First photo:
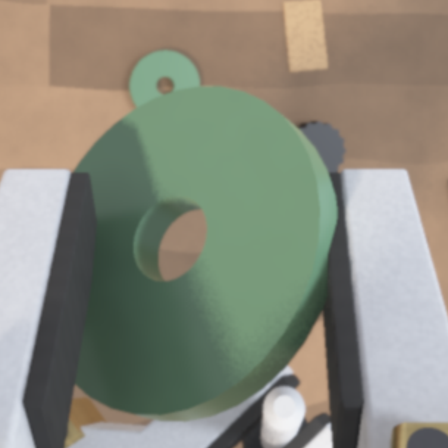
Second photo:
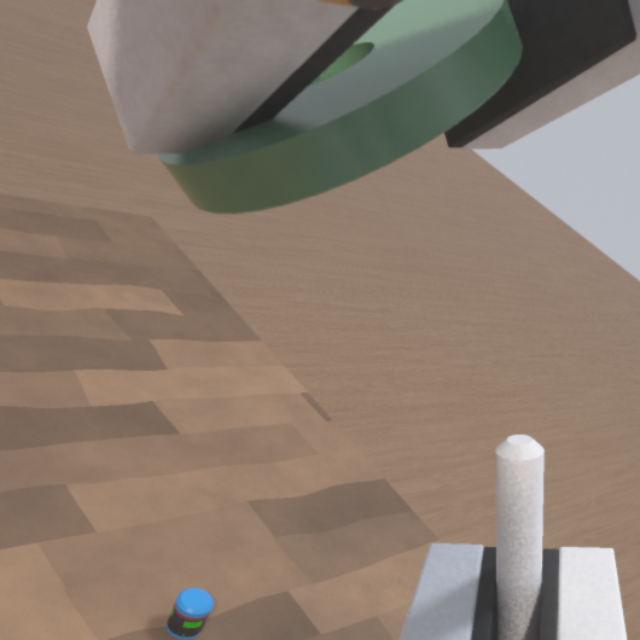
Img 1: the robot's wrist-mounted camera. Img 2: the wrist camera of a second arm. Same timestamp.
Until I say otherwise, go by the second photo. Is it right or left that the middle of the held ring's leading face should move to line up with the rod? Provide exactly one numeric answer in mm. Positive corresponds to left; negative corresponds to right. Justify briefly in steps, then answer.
Leading end at (355, 114), rod at (519, 439)
Gap along the axis ≈ 38.9 mm
Pushed straight on, it lands at (379, 437)
Its miss has a component of 140.6 px left
Scale that way ≈ 7.72 px/mm
Offset = 140.6 / 7.72 = 18.2 mm
=> -18.2

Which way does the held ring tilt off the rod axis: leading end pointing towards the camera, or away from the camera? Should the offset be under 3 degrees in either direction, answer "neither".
Away
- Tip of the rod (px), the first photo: (284, 407)
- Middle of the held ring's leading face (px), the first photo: (193, 250)
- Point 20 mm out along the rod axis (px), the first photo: (289, 388)
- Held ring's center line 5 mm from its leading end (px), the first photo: (171, 238)
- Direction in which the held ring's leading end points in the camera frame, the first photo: [0.48, 0.46, 0.75]
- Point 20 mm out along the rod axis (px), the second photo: (520, 288)
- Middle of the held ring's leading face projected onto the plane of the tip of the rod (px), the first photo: (206, 316)

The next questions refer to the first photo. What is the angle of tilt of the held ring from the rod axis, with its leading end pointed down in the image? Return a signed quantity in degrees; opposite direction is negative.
2

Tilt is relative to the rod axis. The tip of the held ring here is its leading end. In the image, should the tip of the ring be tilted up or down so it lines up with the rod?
up
